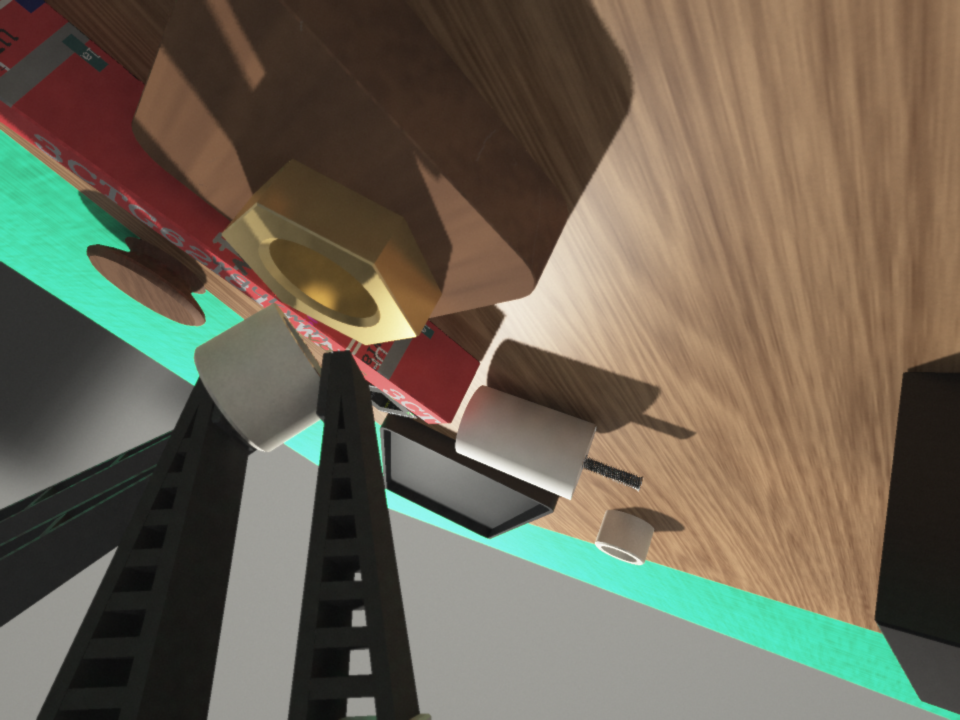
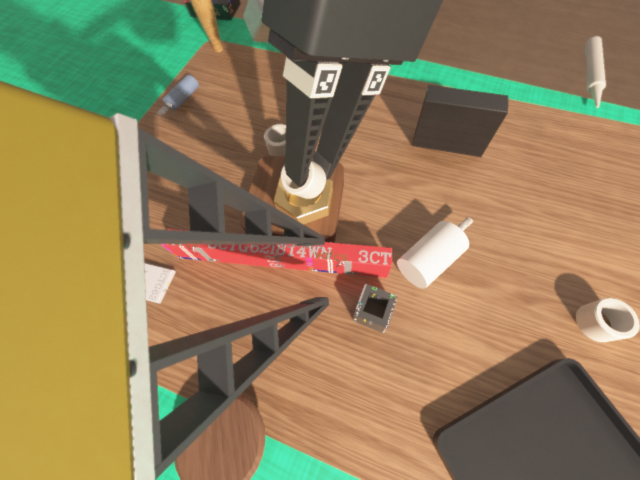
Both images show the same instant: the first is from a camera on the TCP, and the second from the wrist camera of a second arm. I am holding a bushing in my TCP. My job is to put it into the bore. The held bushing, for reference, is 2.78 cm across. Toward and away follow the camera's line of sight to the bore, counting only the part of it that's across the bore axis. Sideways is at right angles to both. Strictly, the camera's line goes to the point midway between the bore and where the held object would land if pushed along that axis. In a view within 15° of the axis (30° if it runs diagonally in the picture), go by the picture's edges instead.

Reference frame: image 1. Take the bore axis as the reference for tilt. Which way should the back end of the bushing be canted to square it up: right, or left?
It should be canted right.
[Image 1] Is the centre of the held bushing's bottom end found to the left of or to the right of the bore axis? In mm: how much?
6.4 mm right
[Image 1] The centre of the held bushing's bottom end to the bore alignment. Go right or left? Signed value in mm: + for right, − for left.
-6.4
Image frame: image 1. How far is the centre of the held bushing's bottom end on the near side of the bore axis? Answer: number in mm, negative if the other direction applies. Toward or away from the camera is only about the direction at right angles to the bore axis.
-2.1
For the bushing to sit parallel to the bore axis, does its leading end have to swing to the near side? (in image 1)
No
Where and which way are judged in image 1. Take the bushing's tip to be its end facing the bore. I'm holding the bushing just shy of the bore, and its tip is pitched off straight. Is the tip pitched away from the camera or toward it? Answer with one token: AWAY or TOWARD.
TOWARD
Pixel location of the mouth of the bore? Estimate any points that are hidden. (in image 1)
(320, 286)
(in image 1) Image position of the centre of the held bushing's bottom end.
(309, 354)
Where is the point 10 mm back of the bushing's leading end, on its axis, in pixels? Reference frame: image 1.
(270, 378)
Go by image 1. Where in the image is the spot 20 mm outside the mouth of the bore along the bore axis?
(272, 356)
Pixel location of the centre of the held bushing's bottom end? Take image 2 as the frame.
(309, 180)
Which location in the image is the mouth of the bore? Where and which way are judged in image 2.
(303, 190)
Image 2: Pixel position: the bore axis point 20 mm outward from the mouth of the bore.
(300, 175)
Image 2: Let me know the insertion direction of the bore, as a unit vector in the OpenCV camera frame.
[0.05, 0.42, 0.91]
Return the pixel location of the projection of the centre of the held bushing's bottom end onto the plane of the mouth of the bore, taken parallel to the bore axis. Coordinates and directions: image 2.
(311, 191)
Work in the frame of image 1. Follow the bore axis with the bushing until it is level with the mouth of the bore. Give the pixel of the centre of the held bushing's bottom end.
(341, 304)
